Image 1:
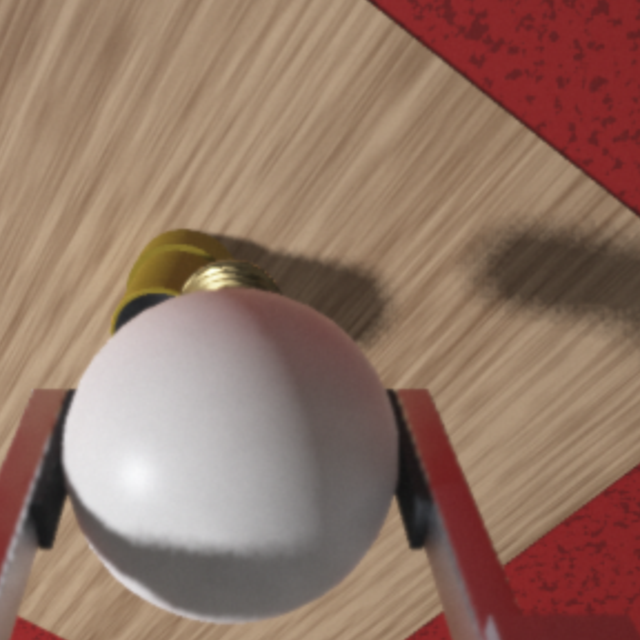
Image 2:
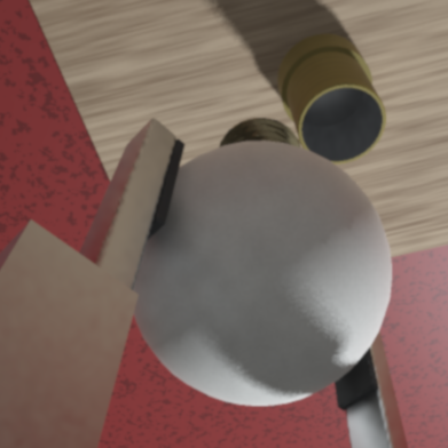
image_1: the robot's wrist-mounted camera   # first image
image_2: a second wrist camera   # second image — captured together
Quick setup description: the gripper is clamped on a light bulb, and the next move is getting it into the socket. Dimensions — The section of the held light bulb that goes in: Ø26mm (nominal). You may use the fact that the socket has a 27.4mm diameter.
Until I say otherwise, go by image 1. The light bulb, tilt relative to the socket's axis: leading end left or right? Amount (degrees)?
left, 7°
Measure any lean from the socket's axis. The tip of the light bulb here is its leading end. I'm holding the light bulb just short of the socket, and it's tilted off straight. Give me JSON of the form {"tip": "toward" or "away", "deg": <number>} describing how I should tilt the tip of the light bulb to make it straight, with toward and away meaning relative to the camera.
{"tip": "toward", "deg": 3}
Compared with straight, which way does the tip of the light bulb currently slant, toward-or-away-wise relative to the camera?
Away from the camera
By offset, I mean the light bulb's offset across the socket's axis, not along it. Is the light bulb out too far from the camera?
No
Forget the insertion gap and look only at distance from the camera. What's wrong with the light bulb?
Too close to the camera.
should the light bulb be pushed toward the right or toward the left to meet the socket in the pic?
toward the left
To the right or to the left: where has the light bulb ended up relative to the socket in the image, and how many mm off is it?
To the right, 13.8 mm
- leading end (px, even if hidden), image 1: (231, 307)
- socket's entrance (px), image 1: (162, 338)
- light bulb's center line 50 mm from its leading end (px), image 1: (231, 423)
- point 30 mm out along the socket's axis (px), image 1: (137, 395)
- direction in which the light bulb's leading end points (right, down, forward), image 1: [0.00, -0.56, 0.83]
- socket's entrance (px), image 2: (342, 126)
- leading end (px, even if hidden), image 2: (259, 155)
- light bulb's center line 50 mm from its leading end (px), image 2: (259, 247)
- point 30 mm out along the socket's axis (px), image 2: (362, 173)
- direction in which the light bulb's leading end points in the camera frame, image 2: [0.00, -0.56, 0.83]
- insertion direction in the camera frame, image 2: [-0.10, -0.63, 0.77]
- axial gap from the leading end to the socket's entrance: 18.8 mm
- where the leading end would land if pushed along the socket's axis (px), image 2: (254, 126)
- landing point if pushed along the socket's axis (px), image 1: (240, 275)
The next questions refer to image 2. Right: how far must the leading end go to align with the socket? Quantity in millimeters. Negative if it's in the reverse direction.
27.6
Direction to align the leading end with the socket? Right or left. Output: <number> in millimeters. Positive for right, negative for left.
27.6
